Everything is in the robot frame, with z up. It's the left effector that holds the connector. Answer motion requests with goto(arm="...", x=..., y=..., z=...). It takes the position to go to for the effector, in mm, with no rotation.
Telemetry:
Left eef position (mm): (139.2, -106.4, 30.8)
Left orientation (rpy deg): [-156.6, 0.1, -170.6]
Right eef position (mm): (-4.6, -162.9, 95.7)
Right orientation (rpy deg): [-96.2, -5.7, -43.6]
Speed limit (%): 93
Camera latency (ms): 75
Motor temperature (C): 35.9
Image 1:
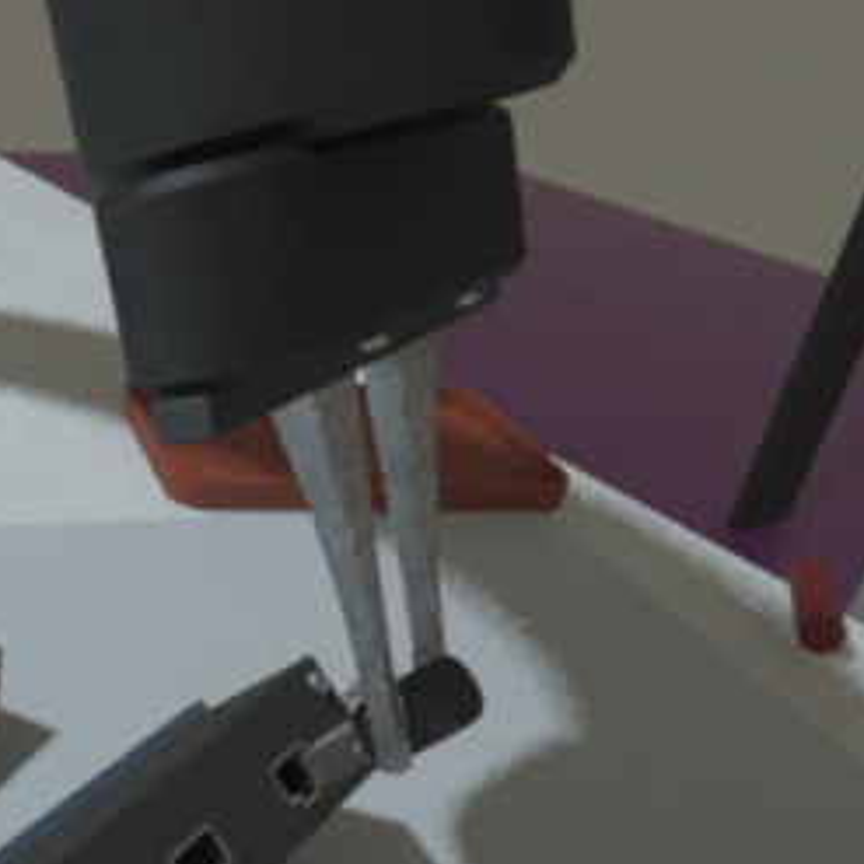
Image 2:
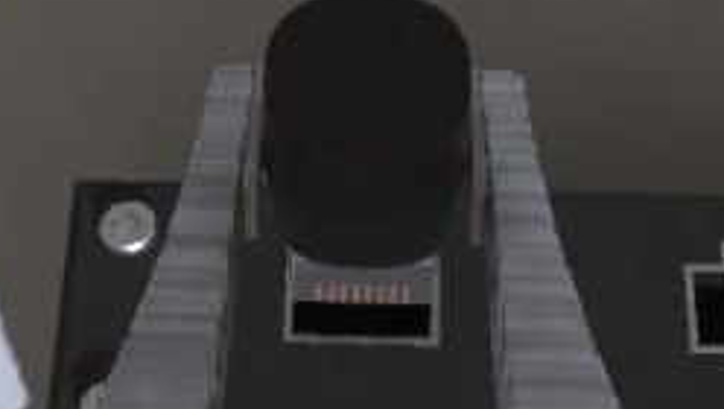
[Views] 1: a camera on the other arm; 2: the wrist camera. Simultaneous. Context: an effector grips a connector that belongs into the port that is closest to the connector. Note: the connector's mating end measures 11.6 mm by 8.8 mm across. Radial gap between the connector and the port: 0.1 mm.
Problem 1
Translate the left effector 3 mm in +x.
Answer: goto(arm="left", x=142.2, y=-106.4, z=30.8)
